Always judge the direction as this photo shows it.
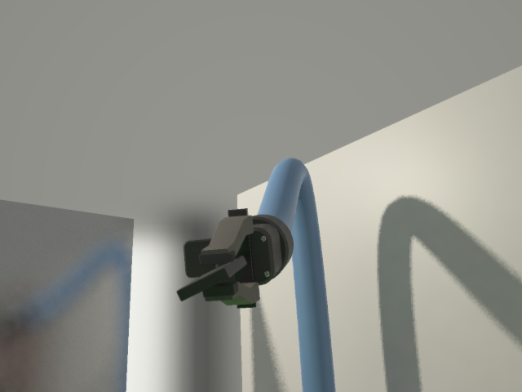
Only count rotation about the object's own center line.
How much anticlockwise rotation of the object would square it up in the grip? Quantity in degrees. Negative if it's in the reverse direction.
-22
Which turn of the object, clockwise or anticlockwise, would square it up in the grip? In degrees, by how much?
22 degrees clockwise
